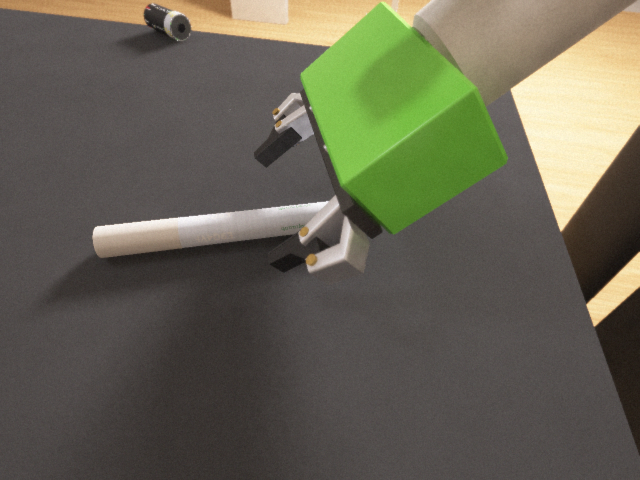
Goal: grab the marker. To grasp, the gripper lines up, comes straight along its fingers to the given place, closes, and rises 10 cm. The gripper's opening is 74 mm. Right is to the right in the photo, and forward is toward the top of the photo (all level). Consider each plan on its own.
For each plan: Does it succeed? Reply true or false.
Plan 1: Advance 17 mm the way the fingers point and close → true
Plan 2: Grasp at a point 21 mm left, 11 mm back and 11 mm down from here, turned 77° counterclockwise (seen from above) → false
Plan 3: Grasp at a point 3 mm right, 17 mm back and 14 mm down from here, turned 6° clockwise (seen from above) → true
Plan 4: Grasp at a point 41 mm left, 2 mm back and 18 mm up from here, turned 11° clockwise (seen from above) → false
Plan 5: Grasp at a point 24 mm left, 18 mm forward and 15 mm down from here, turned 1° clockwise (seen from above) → true
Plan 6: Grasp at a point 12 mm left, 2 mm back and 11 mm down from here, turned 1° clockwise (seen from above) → true
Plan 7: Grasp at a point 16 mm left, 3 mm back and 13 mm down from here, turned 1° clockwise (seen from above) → true
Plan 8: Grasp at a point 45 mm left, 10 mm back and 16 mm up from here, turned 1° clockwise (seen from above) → false
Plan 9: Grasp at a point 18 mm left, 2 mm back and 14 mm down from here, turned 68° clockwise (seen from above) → false
